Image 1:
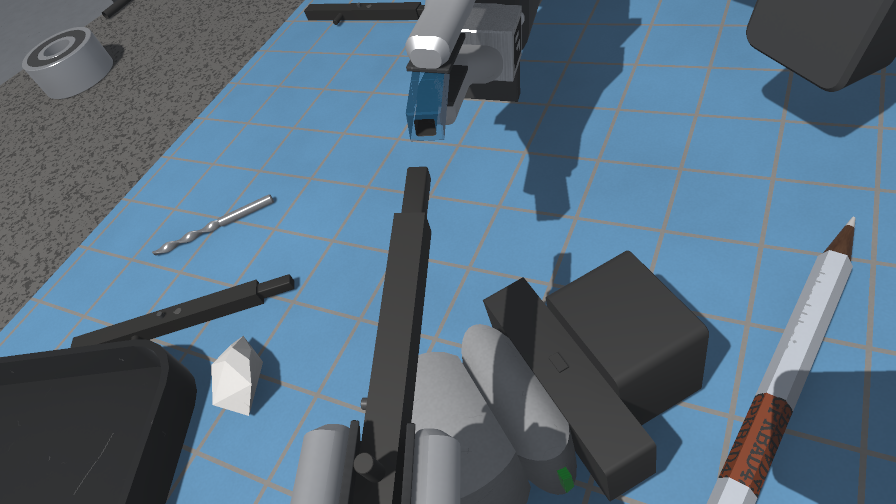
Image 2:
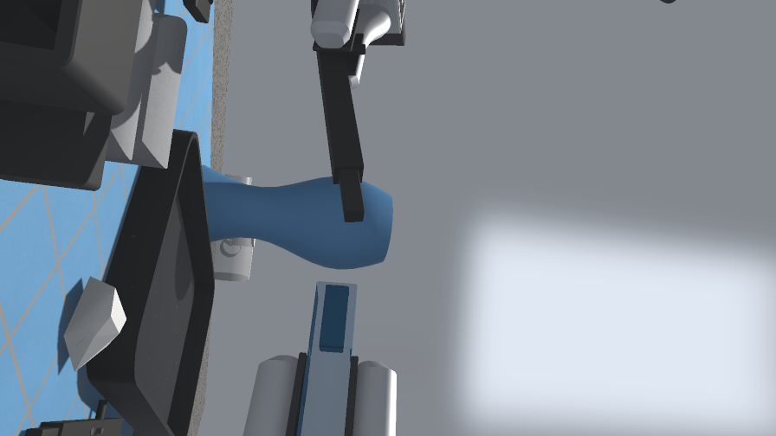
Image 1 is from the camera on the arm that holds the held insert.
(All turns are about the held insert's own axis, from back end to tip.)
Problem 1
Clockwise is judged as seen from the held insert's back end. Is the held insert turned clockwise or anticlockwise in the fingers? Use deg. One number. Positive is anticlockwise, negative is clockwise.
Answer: 13

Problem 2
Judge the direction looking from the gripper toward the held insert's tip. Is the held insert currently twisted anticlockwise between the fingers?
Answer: Yes

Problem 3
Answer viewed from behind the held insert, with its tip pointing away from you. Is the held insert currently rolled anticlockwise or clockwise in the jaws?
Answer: Anticlockwise

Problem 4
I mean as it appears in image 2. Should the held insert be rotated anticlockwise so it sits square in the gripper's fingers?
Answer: Yes
